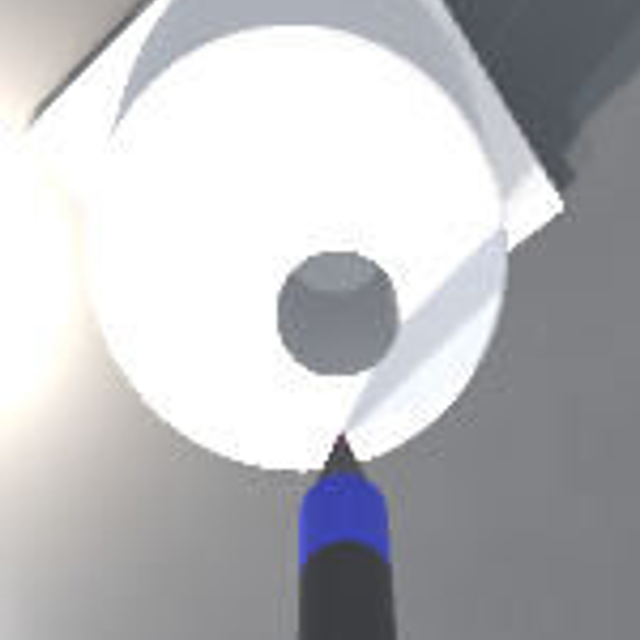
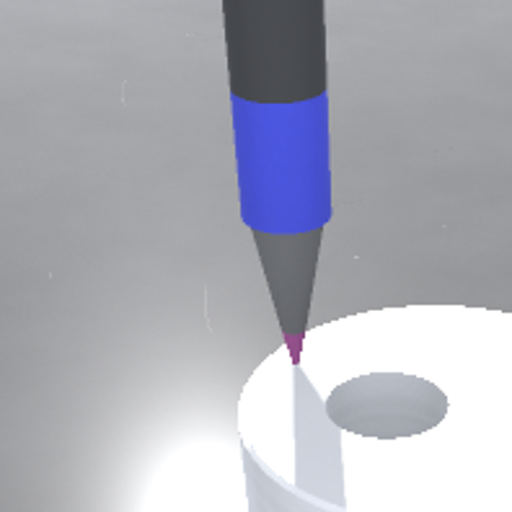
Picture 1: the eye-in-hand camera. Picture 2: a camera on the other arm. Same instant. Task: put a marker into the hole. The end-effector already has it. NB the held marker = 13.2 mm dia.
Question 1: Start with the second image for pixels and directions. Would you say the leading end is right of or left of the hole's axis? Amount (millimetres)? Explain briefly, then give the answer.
Leading end at x=295, y=362, hole at x=387, y=404
Gap along the axis ≈ 0.1 mm
Pushed straight in, it lands at x=295, y=363
Its miss has a component of 90.1 px left
Scale that way ≈ 6.39 px/mm
Offset = 90.1 / 6.39 = 14.1 mm
Answer: 14.1 mm left

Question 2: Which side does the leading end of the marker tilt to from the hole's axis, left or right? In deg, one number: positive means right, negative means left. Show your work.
Leading end at x=295, y=362
30 mm back along its center line: x=284, y=178
If it were straight, that would be at x=284, y=178
The difference has a component of 0.0 px right
At about 7.01 px/mm, that's 0.0 / 7.01 = 0.0 mm
Its tail end leans asin(0.0 / 30) = 0° that way
Answer: 0

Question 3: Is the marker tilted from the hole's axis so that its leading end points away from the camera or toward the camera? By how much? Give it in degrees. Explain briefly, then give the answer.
If it were straight, the marker would be seen about 60° from end-on
It's seen about 60° from end-on
Its tail end leans 60 - 60 = 0°
Answer: 0 deg

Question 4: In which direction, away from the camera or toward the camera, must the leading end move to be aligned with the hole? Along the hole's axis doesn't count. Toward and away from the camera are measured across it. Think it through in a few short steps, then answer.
The second image: leading end at x=295, y=362, hole at x=387, y=404
The first image: leading end at x=341, y=435, hole at x=337, y=315
Let g be the gap along the axis, d the offset away from the second image's camera, and s the offset to the right in the second image
s ≈ -14.1 mm
In the second image it looks 6.5 mm out along the axis: 0.84 g + 0.54 d + 0.02 s = 6.5
In the first image it looks 0.0 mm across the axis (right is positive): -0.75 d - 0.66 s = 0.0
Solving: g = 0.1 mm, d = 12.4 mm
Answer: Toward

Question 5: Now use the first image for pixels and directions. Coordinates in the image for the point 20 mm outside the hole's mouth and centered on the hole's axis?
x=339, y=375

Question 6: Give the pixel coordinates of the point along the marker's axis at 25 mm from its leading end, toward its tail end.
x=343, y=516

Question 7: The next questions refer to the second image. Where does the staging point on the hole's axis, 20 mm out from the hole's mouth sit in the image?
x=387, y=283

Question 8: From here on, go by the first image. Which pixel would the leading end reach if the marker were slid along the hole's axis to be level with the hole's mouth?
x=341, y=435

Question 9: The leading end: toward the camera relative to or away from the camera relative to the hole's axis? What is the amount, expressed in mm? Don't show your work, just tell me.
18.9 mm away

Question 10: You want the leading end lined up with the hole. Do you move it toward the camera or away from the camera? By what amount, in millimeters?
18.9 mm toward
